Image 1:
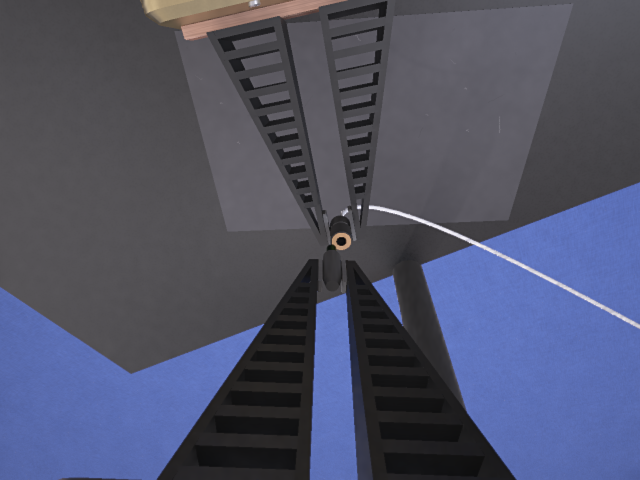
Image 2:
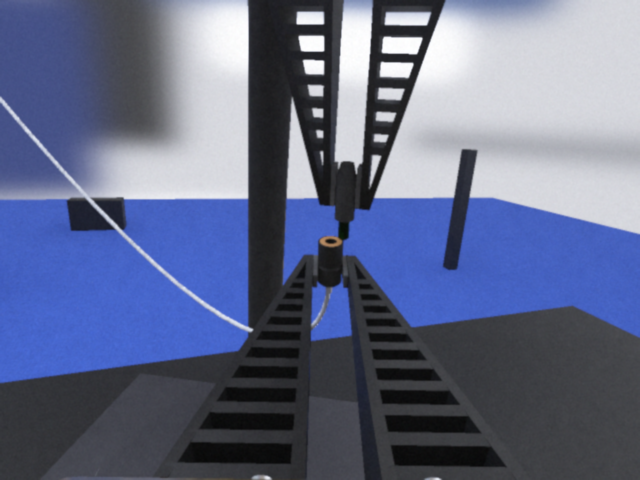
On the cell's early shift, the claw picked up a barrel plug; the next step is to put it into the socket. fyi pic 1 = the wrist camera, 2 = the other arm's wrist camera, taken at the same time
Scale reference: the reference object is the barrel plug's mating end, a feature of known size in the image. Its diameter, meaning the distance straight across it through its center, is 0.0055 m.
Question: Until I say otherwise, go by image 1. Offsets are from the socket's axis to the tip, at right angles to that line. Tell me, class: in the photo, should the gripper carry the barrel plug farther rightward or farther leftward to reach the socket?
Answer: It should carry it farther rightward.

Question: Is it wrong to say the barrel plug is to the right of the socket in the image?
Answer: Yes

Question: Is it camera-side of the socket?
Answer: No.

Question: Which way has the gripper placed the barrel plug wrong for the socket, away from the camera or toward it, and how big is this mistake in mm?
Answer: Away from the camera, 4 mm.

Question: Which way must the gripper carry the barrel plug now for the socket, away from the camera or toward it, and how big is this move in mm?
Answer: Toward the camera, 4 mm.
